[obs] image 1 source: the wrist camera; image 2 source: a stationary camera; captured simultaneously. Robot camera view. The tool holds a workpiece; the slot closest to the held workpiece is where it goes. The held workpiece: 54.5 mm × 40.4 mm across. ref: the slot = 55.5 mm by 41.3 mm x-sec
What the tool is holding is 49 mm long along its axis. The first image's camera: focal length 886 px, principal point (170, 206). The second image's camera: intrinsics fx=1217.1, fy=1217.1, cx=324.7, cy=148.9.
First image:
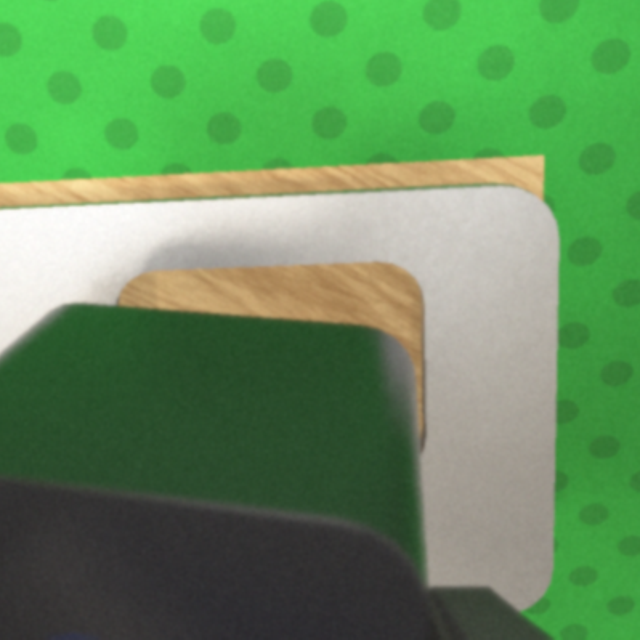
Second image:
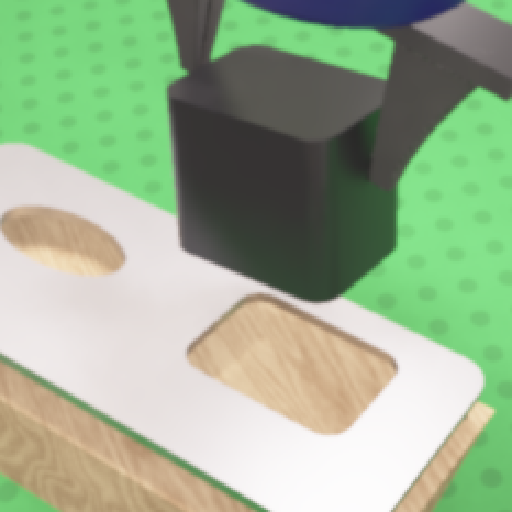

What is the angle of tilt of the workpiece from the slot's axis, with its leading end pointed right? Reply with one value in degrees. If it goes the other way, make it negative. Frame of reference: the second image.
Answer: +7
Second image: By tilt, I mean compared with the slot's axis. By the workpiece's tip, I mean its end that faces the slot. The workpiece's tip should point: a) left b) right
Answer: a
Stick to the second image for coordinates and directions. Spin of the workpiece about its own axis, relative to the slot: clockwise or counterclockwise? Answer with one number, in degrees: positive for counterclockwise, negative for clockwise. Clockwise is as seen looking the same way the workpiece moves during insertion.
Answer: -4
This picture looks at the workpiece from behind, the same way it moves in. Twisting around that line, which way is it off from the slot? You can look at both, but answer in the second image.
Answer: Clockwise.
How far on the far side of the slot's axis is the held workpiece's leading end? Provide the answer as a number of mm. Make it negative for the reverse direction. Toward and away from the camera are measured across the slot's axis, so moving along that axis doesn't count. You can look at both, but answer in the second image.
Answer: +7.9
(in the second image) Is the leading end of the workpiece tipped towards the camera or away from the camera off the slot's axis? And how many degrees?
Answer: 4° towards
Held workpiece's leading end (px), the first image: (213, 446)
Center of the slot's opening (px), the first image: (270, 375)
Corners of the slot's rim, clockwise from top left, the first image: (111, 272), (424, 259), (426, 476), (129, 481)
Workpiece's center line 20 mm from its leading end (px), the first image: (181, 522)
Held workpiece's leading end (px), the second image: (287, 243)
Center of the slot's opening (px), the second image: (292, 359)
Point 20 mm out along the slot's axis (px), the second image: (299, 308)
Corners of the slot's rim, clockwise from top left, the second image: (174, 357), (255, 285), (408, 362), (336, 445)
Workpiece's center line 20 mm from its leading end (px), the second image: (285, 182)
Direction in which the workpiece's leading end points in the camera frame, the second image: [0.02, 0.88, 0.48]
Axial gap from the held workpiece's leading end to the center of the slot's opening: 36.3 mm
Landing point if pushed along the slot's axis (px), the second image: (277, 339)
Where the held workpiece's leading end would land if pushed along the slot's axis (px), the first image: (223, 354)
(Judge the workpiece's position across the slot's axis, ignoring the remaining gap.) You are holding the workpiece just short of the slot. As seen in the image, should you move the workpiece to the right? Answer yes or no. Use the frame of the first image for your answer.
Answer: Yes
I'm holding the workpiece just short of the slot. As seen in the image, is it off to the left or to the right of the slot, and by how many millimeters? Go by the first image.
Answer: To the left, 8.7 mm
